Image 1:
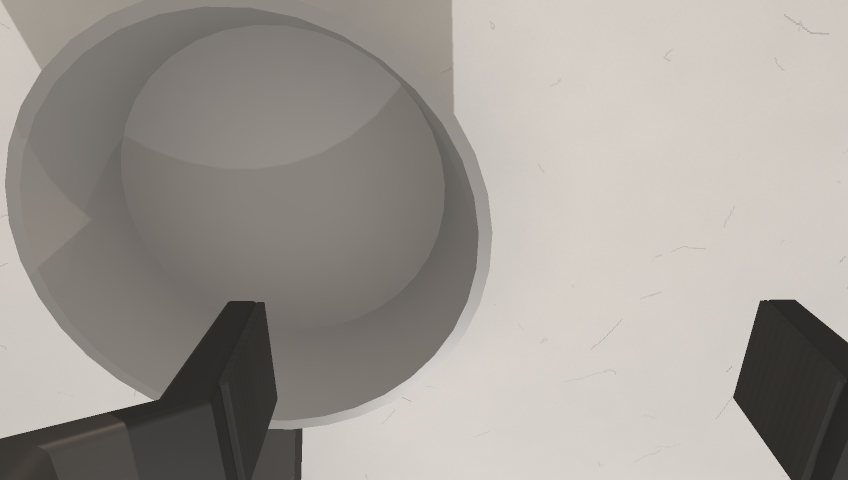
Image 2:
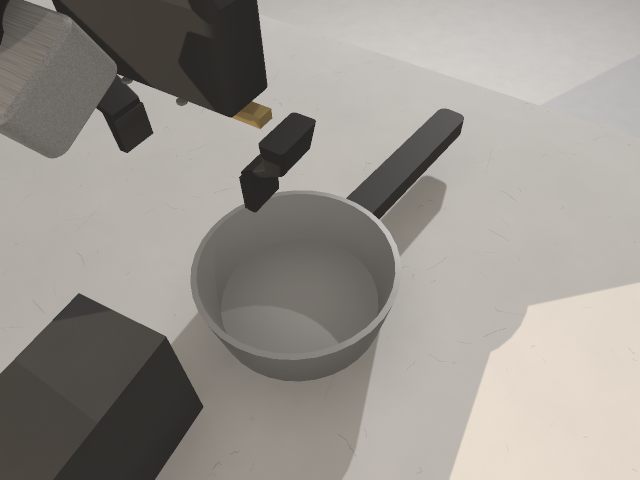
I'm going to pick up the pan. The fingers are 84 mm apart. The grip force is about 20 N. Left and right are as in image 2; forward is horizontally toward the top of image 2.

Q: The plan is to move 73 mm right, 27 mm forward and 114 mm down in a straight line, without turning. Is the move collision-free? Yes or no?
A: No
